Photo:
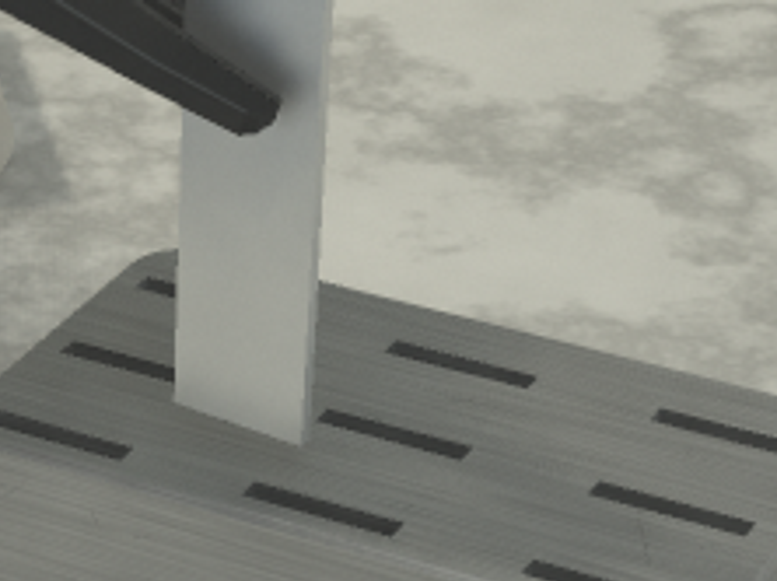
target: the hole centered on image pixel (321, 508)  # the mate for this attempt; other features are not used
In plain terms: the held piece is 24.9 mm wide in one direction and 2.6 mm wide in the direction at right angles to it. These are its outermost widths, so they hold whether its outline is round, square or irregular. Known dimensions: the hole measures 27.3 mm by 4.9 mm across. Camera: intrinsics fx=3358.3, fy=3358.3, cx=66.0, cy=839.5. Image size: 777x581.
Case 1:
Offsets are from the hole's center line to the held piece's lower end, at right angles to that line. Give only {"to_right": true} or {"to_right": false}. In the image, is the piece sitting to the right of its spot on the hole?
{"to_right": false}

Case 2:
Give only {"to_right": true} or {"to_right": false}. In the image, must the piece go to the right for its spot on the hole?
{"to_right": true}

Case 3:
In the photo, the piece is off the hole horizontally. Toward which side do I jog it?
The right side

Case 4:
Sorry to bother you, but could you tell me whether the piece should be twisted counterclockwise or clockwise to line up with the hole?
Counterclockwise

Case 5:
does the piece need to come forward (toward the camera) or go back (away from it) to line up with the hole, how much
forward, 15.1 mm

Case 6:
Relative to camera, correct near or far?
Near
